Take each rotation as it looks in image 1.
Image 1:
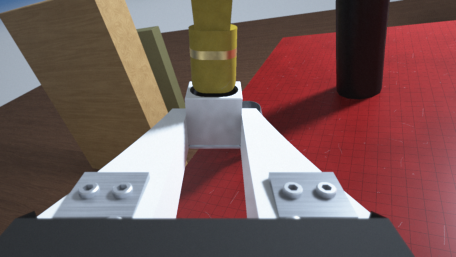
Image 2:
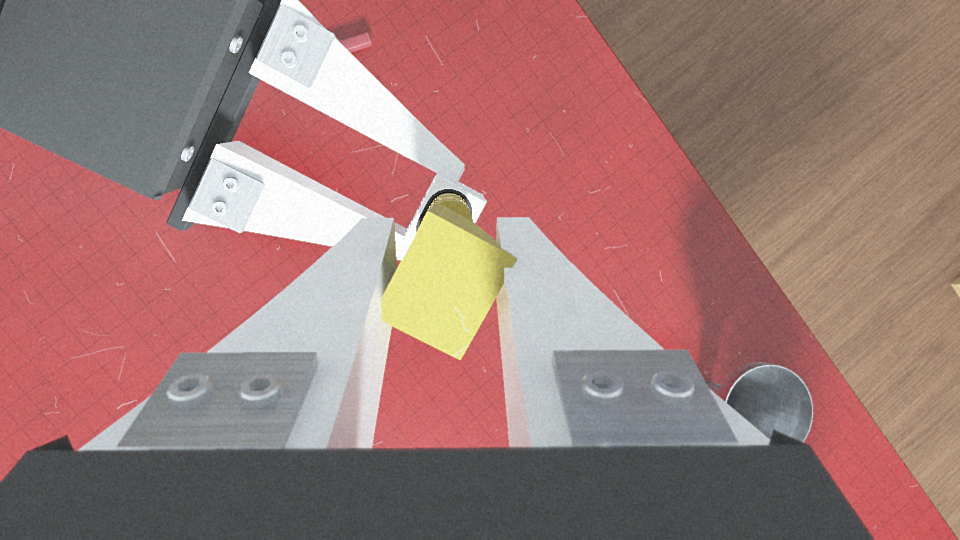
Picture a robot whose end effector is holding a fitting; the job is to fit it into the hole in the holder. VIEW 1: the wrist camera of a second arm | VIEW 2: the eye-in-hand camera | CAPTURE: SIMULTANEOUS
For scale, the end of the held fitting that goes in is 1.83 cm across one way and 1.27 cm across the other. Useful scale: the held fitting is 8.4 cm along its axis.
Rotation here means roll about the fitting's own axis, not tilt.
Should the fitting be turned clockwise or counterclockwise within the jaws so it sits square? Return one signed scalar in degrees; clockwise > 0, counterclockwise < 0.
-28.7
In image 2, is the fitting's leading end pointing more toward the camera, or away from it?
away
